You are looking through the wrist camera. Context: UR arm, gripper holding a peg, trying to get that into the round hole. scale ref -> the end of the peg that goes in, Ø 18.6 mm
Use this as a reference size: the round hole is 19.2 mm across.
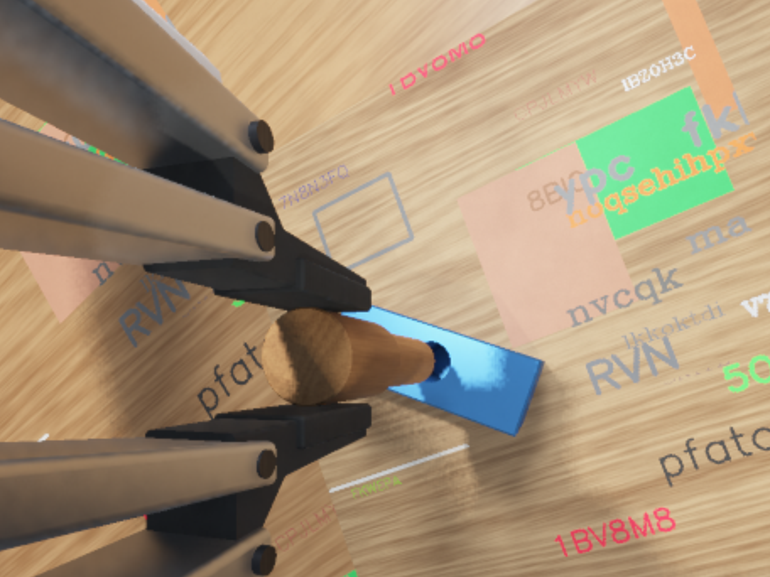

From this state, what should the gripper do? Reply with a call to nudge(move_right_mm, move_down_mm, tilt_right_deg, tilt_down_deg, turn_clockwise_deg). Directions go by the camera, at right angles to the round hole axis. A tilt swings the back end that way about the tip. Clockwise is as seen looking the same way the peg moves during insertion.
nudge(0.0, -0.2, 0, 0, 0)
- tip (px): x=412, y=361
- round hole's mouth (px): x=430, y=361
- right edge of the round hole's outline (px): x=450, y=361
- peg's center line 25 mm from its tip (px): x=392, y=360
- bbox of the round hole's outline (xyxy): [410, 341, 450, 382]
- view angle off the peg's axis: 16.4°
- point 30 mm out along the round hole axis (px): x=411, y=360
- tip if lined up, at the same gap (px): x=412, y=360
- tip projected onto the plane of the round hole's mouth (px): x=430, y=362
